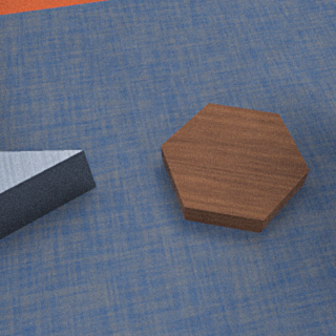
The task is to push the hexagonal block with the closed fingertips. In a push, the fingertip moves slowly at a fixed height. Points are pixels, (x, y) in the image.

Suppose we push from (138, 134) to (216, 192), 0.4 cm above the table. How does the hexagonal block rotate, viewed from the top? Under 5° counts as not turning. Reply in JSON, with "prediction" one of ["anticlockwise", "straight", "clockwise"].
{"prediction": "anticlockwise"}
